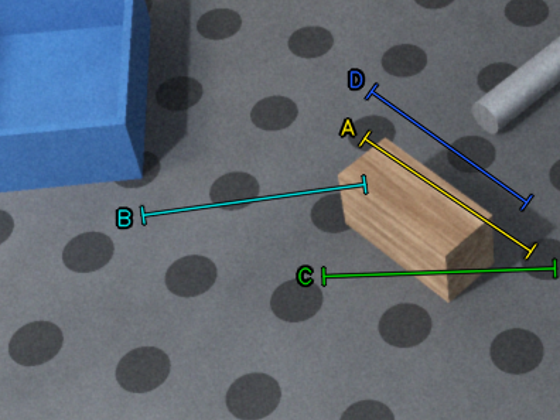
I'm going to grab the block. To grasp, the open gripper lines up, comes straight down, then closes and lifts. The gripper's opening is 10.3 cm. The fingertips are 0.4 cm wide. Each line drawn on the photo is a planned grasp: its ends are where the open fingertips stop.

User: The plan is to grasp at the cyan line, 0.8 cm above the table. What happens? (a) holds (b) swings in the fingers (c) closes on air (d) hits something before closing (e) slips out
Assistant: d
